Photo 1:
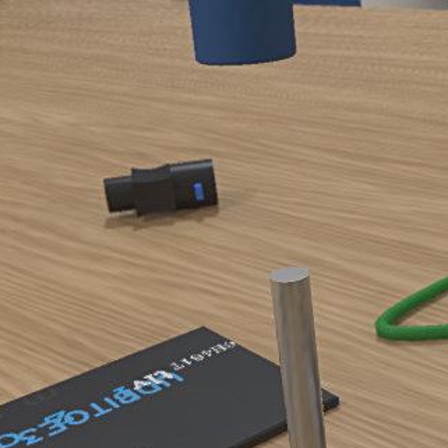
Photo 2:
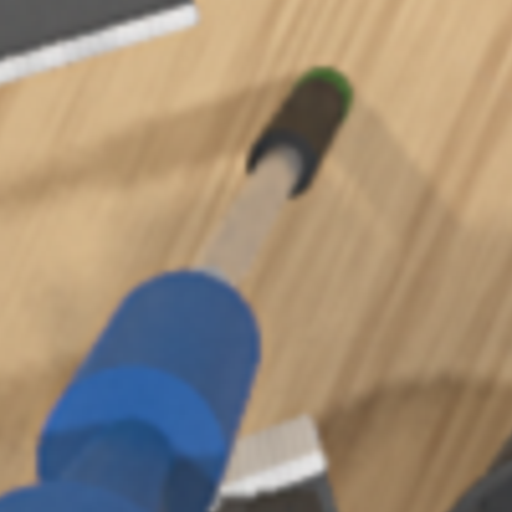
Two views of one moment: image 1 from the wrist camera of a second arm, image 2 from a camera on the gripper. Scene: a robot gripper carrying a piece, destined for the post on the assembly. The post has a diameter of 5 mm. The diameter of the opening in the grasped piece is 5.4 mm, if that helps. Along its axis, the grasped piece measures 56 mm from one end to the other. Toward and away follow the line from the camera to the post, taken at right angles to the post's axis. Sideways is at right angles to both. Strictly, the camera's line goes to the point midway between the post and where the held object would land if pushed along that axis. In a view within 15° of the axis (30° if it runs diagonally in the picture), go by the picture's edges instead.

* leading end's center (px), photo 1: (246, 58)
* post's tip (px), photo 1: (289, 274)
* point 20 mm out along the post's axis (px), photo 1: (271, 114)
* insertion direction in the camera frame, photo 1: [0.07, 0.90, 0.44]
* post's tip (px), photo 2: (205, 292)
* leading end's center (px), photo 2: (184, 346)
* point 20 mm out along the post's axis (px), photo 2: (160, 367)
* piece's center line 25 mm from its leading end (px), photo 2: (119, 485)
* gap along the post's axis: 25.9 mm
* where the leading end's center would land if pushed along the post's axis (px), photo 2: (238, 253)
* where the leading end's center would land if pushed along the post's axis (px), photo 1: (271, 264)
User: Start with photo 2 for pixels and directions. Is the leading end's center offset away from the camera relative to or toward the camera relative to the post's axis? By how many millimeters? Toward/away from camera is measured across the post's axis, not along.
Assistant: toward, 4.6 mm
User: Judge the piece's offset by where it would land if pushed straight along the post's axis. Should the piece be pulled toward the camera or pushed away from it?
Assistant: pushed
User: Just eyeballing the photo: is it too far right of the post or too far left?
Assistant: It's too far right.
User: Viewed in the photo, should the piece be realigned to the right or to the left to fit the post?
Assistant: Left
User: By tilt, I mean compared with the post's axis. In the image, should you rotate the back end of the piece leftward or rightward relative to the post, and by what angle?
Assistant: Leftward, 1.9°
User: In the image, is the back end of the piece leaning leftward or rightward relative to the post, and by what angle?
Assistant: Rightward, 1.9°
